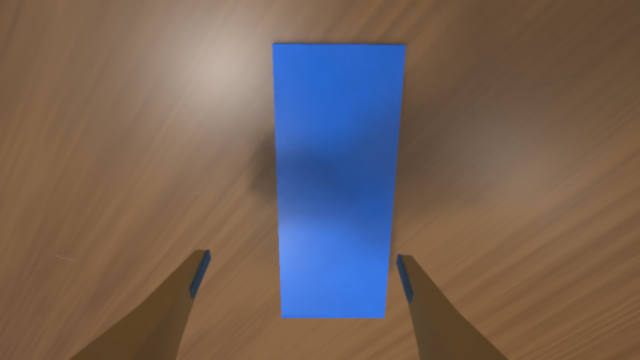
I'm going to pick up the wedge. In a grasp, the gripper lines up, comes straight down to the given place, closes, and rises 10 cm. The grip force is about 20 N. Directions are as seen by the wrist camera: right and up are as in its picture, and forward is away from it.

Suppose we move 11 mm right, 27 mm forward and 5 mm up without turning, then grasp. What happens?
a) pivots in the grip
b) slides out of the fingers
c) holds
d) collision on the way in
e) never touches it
c
